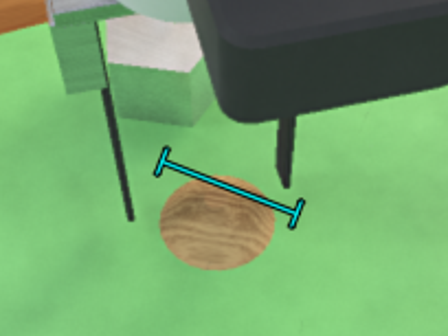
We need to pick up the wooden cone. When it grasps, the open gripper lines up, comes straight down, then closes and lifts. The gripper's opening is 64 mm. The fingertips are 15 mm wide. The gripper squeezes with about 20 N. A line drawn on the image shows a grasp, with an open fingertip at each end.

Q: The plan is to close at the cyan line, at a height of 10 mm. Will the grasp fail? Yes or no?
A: Yes
